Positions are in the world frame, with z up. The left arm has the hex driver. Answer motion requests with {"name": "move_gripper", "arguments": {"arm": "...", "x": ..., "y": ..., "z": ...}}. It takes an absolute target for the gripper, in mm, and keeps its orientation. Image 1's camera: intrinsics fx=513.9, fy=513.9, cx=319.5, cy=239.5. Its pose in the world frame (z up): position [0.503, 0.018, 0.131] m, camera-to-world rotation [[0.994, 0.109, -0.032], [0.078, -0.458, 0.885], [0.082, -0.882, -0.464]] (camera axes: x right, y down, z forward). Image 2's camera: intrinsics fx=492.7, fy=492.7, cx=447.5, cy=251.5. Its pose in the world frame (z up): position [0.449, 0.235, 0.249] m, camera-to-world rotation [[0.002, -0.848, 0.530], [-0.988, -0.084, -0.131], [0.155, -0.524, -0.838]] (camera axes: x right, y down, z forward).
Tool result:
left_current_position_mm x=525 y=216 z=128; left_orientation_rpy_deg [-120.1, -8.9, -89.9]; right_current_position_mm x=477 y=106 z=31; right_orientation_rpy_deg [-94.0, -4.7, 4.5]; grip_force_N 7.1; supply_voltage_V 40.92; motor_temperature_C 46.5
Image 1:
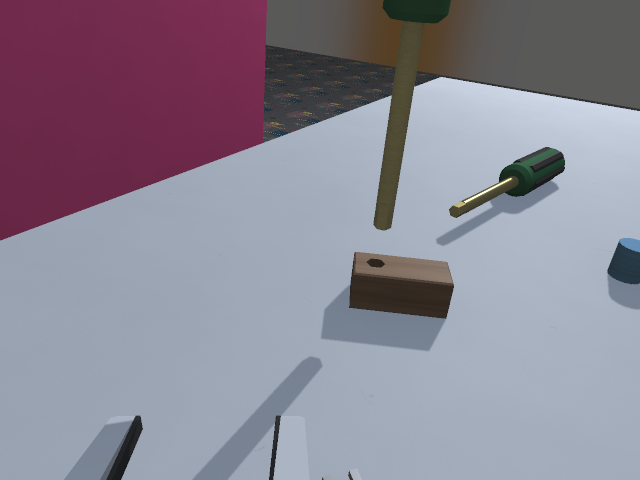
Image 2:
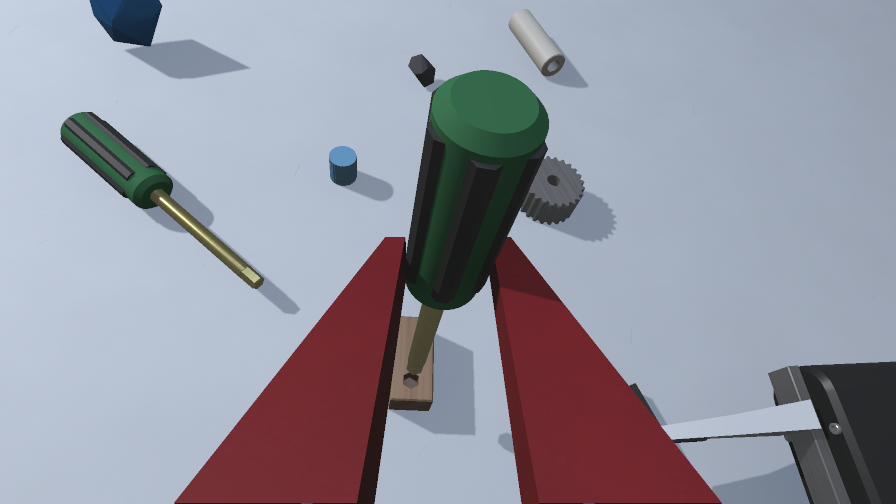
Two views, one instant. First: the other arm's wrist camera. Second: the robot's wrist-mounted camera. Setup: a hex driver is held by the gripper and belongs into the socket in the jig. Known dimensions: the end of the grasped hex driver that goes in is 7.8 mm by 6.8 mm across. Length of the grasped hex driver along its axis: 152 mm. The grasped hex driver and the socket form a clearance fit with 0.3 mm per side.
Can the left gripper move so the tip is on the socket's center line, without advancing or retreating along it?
{"name": "move_gripper", "arguments": {"arm": "left", "x": 525, "y": 216, "z": 128}}
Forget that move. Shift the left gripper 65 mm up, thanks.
{"name": "move_gripper", "arguments": {"arm": "left", "x": 525, "y": 216, "z": 193}}
